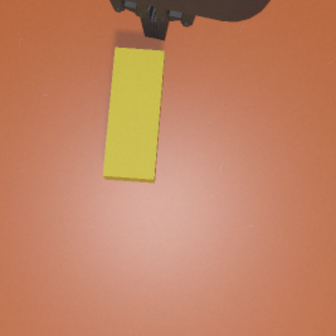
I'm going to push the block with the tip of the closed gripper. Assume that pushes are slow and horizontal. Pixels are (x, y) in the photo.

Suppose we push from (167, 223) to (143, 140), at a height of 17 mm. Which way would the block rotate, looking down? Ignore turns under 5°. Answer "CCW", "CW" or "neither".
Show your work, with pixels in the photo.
In the photo, it goes mostly up.
The center of mass is at (135, 115).
The push's line passes through the center of mass.
Pushing up, through the center of mass, slides it with almost no turn.
Answer: neither
